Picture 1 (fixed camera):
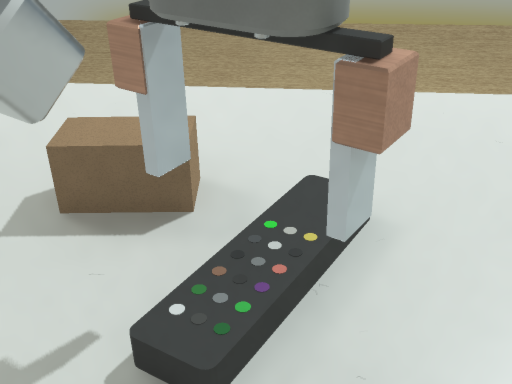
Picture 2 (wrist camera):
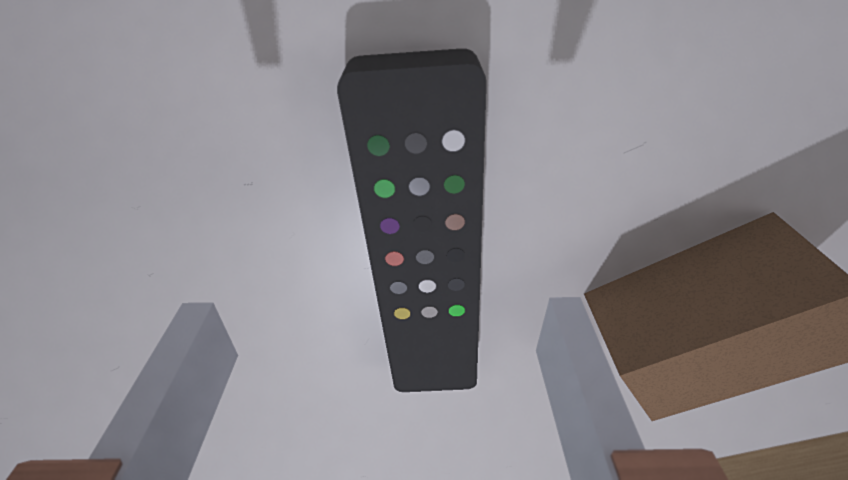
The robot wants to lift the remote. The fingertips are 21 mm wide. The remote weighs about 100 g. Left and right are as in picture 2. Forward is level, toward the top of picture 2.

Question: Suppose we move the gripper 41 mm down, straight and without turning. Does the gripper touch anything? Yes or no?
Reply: No

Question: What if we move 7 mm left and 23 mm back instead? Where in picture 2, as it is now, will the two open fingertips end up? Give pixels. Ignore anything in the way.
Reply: (225, 379) and (504, 375)

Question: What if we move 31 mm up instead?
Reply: (172, 449) and (577, 442)

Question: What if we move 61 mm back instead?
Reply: (278, 439) and (511, 435)

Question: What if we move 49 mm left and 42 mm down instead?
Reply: (126, 233) and (369, 230)

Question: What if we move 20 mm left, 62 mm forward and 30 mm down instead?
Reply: (104, 45) and (471, 41)
